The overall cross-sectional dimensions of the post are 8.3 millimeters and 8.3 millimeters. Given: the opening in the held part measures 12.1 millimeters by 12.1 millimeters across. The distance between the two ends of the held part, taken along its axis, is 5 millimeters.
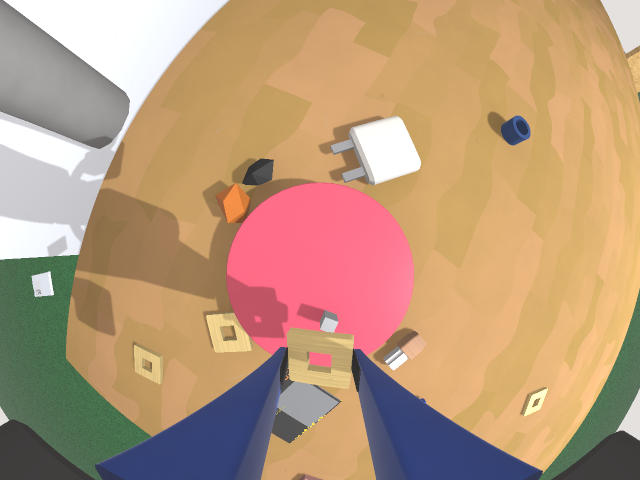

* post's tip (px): [329, 325]
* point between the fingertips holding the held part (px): [320, 357]
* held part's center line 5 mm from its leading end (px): [318, 362]
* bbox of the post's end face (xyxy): [319, 317, 338, 334]
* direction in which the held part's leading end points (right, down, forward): [0.21, -0.18, 0.96]
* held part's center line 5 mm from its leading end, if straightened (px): [321, 361]
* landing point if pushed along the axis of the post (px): [320, 339]
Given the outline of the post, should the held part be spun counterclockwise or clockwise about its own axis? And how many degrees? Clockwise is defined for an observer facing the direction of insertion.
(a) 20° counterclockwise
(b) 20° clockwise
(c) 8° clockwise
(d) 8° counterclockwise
b
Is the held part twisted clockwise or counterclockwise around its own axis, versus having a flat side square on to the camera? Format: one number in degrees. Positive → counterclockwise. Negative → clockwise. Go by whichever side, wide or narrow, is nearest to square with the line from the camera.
14
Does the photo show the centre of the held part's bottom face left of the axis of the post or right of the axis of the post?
left
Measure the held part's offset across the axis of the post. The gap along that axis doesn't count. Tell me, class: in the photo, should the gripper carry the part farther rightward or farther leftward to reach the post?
It should carry it farther rightward.
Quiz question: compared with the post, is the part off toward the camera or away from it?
Away from it
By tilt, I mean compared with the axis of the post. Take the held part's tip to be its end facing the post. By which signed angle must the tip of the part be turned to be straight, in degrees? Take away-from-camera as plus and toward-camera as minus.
+10°
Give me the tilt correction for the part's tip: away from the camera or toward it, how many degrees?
Away from the camera, 10°
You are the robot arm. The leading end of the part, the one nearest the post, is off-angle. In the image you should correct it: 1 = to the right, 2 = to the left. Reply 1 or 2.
2
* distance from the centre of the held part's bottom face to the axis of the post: 10.0 mm
